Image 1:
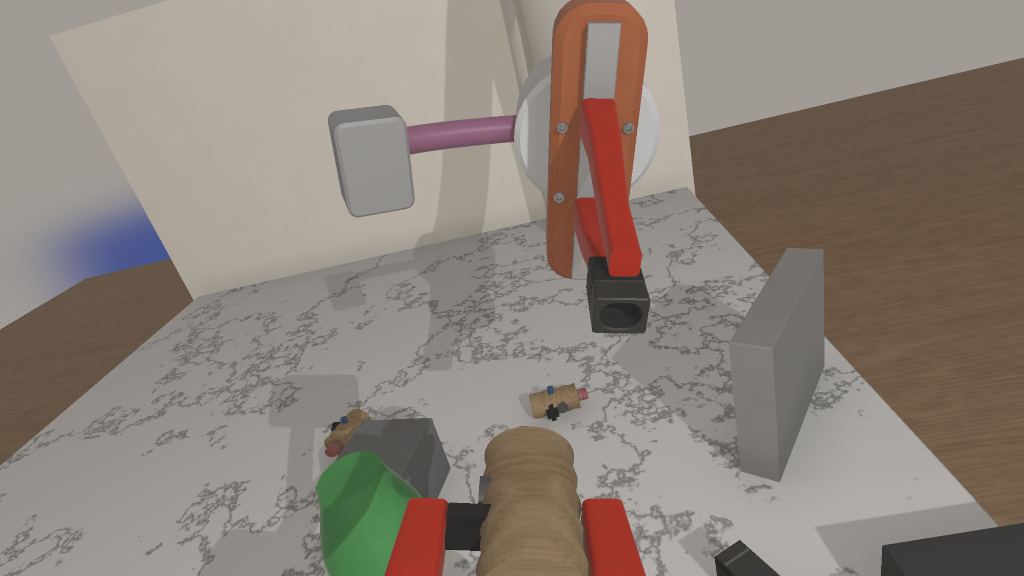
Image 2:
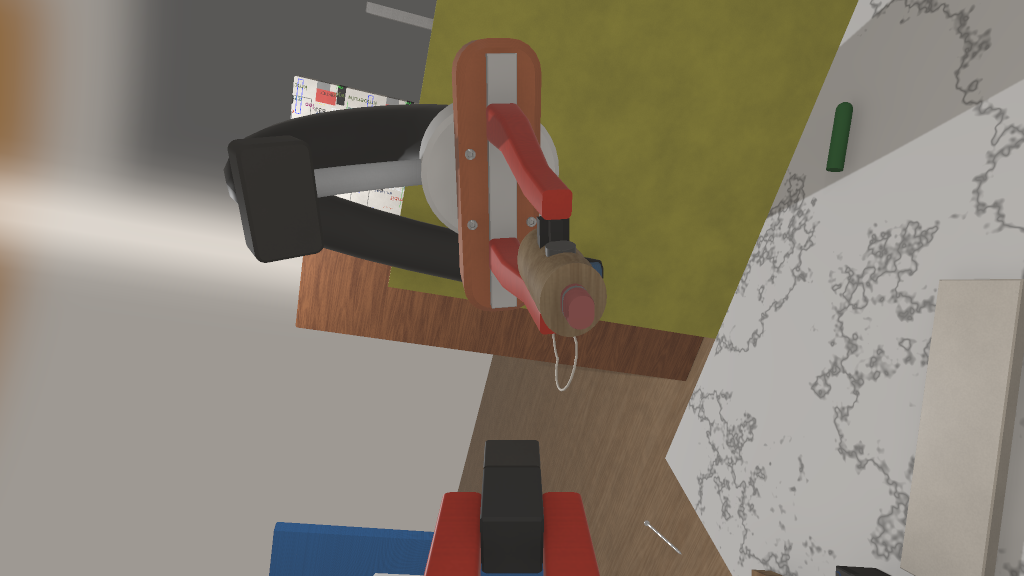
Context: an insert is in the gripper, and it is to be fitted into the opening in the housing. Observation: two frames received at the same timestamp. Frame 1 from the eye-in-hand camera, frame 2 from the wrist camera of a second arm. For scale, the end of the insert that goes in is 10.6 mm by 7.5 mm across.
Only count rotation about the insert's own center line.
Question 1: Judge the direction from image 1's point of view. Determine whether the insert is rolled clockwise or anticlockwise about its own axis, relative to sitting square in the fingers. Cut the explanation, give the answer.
Clockwise
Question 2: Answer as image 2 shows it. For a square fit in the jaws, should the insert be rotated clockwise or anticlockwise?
Clockwise
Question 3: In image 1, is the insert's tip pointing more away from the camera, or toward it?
Away
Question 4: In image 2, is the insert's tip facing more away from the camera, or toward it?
Toward
